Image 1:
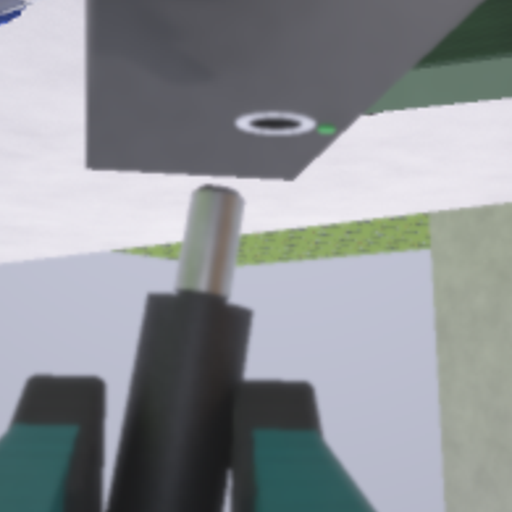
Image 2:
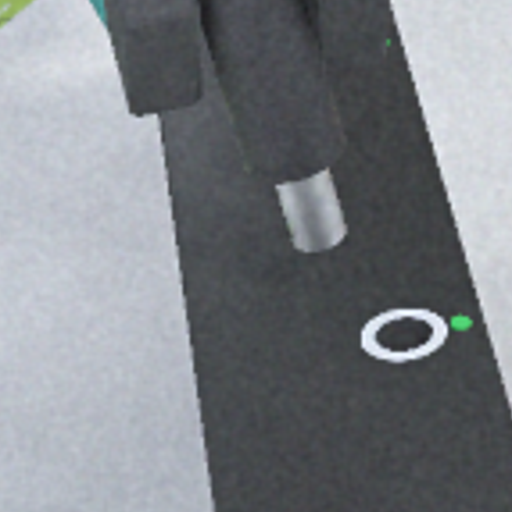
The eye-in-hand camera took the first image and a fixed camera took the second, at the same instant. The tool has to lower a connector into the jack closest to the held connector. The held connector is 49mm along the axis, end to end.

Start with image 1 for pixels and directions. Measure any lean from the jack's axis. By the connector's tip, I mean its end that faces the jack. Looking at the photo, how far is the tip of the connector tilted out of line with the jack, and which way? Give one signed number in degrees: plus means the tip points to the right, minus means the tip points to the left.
7.7°
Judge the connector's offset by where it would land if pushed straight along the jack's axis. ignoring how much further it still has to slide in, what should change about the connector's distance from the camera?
make it farther
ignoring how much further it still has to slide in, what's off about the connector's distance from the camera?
it's too close
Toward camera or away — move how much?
6.9 mm away from the camera.
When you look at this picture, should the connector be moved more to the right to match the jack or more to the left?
right
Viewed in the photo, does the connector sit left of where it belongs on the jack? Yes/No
Yes
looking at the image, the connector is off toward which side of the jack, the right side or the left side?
the left side
